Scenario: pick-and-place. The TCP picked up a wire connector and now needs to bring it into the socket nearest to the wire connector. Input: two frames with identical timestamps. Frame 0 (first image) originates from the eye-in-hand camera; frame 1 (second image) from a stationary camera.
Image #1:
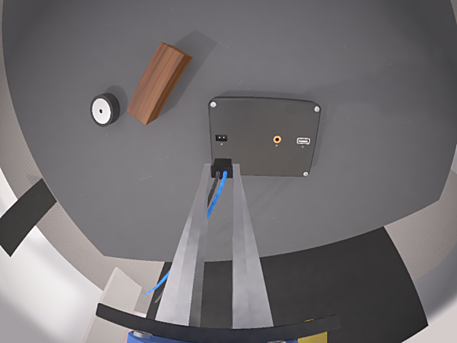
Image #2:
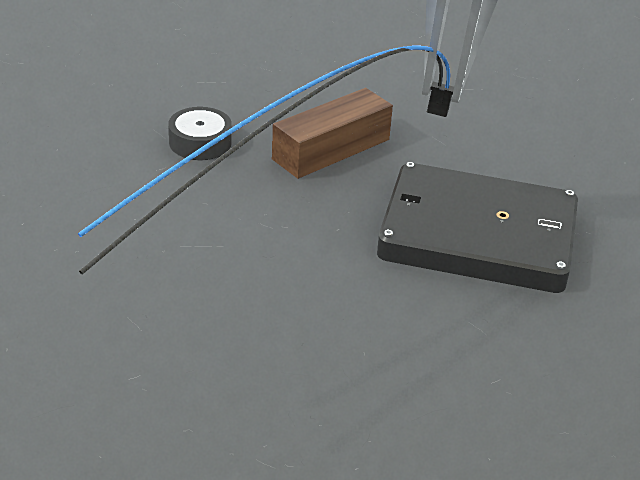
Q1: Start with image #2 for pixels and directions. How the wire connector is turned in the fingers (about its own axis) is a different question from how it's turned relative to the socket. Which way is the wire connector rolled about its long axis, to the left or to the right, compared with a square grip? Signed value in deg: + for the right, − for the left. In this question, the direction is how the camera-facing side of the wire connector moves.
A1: -1

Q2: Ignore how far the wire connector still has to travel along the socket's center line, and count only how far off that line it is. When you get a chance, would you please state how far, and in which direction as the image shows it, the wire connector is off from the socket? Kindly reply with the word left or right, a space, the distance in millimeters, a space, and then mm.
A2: right 8.9 mm

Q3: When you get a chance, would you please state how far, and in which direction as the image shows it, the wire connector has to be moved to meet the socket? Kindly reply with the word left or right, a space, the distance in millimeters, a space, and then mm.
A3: left 8.9 mm

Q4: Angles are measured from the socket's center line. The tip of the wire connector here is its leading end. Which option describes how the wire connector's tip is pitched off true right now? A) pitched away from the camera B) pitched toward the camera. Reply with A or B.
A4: B

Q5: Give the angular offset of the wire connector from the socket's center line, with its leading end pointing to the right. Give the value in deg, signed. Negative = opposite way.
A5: -5

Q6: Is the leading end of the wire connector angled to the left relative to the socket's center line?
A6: yes

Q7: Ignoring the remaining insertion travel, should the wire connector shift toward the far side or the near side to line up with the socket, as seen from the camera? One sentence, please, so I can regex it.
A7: It should shift toward the near side.

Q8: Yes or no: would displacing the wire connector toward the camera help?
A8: Yes

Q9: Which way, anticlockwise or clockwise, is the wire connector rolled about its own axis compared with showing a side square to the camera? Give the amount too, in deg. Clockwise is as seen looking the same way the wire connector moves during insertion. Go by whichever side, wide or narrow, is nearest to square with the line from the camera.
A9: clockwise, 4 degrees
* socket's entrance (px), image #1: [221, 138]
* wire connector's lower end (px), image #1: [223, 162]
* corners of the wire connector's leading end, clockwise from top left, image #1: [214, 158], [231, 158], [231, 167], [214, 167]
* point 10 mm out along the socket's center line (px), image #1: [220, 141]
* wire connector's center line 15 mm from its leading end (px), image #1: [221, 171]
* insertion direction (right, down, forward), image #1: [0.09, -0.51, 0.86]
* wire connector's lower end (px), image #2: [437, 112]
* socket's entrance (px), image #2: [410, 198]
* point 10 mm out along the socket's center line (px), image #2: [412, 184]
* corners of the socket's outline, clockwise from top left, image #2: [401, 193], [421, 196], [419, 203], [399, 200]
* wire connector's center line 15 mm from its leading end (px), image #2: [442, 88]
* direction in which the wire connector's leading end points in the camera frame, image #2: [-0.16, 0.84, 0.53]
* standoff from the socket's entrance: 58.4 mm
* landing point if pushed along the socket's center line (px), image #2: [426, 197]
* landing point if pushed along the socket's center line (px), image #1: [230, 134]

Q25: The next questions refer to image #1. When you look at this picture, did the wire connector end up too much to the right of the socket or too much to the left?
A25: right

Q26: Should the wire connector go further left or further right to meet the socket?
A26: left
